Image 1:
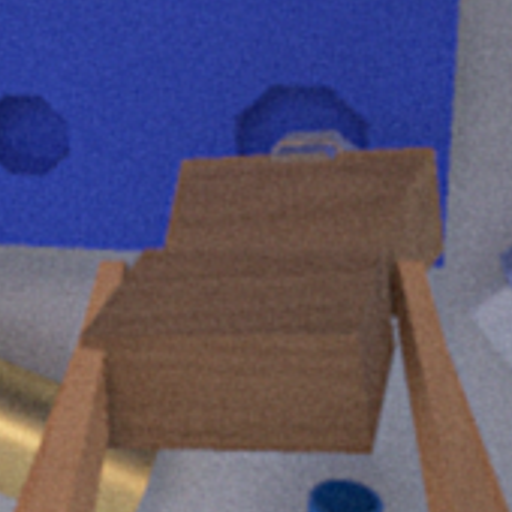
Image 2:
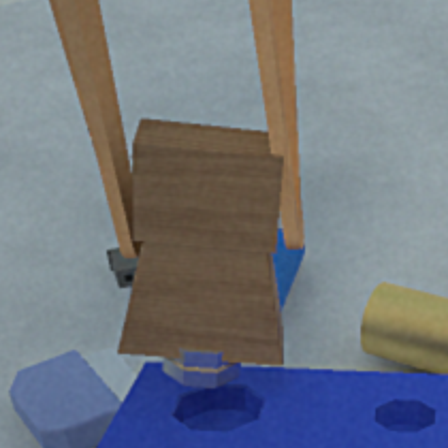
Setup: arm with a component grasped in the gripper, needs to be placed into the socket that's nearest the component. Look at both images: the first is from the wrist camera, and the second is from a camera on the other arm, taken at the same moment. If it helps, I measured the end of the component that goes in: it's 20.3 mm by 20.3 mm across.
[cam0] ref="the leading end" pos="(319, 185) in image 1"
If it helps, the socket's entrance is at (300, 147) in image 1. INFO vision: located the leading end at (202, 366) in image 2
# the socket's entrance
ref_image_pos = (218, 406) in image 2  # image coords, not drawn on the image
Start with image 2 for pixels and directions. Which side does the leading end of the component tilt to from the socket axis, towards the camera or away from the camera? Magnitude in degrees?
5° away
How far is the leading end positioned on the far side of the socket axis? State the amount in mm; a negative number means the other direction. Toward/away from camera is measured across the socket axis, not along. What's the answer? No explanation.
3
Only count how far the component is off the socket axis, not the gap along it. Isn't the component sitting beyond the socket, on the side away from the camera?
Yes
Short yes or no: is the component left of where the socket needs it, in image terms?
Yes
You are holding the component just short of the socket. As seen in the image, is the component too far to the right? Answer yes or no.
No
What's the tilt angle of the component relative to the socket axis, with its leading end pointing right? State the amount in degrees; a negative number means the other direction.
-7
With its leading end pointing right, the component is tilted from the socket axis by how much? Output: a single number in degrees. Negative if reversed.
-7
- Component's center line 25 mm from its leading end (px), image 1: (289, 249)
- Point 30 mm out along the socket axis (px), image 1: (288, 227)
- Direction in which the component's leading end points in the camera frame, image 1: [0.24, -0.26, 0.93]
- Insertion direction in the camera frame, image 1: [0.11, -0.33, 0.94]
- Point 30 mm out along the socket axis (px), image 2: (209, 307)
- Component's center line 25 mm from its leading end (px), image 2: (205, 285)
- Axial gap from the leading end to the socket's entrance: 11 mm
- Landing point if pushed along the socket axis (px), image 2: (206, 401)
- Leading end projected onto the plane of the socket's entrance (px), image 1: (322, 158)
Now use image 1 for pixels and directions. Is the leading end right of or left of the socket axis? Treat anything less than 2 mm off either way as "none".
Right
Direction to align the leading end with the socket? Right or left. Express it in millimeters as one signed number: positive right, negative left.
-4
